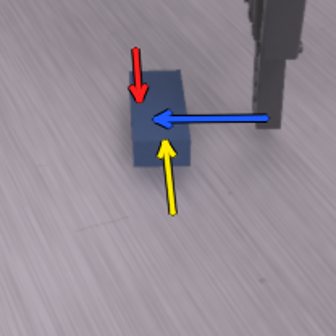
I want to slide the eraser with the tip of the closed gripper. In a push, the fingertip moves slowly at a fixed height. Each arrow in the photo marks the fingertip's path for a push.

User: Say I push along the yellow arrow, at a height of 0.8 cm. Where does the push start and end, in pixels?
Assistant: From (172, 212) to (165, 142)

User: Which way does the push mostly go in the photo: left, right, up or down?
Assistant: up

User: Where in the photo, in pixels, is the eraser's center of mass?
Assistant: (158, 116)

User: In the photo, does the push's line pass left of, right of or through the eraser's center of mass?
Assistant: Through it

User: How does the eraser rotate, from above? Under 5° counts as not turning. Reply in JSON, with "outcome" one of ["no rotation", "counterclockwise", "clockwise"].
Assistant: {"outcome": "no rotation"}
